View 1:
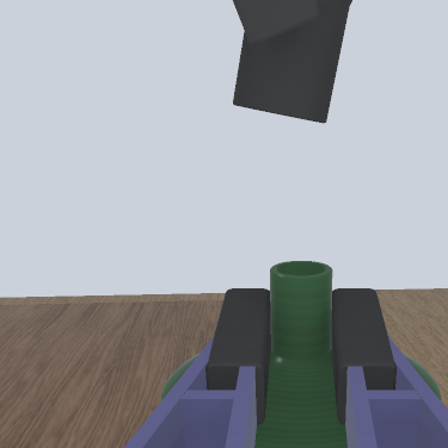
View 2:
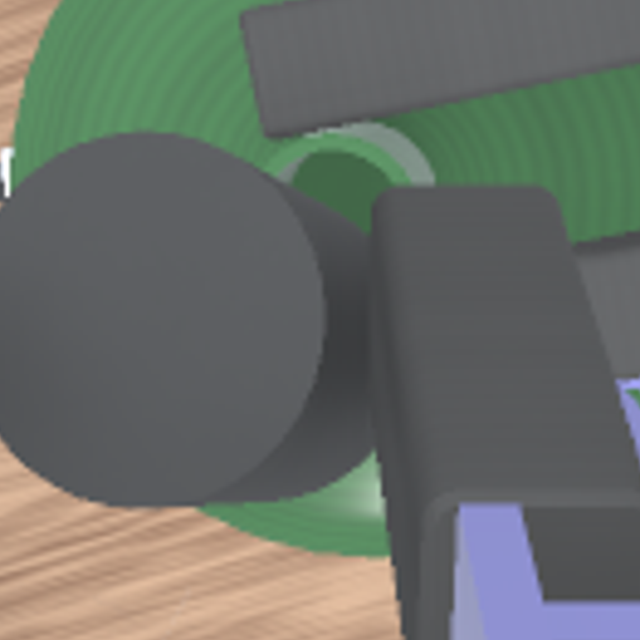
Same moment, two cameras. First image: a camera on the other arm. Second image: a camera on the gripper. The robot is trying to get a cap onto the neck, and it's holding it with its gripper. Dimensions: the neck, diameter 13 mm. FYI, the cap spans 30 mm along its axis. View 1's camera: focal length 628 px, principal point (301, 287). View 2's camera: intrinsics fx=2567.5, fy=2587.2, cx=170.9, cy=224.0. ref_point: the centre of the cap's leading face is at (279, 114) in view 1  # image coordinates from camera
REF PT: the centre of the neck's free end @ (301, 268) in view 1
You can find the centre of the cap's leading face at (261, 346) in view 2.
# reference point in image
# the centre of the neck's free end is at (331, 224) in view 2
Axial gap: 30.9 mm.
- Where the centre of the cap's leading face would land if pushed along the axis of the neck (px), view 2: (318, 286)
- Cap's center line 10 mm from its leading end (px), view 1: (289, 61)
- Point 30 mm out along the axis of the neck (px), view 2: (278, 270)
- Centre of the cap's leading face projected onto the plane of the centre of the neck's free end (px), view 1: (281, 266)
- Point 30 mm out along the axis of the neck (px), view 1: (301, 119)
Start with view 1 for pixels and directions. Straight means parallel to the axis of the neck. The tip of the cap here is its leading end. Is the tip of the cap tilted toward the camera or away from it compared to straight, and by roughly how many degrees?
Toward the camera, 2°
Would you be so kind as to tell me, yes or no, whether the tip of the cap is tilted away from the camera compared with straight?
No
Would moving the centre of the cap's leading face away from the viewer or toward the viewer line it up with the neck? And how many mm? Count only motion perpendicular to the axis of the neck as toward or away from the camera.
1.9 mm toward
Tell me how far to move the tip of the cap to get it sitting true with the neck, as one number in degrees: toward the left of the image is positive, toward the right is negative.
-11°
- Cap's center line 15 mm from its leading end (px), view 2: (205, 333)
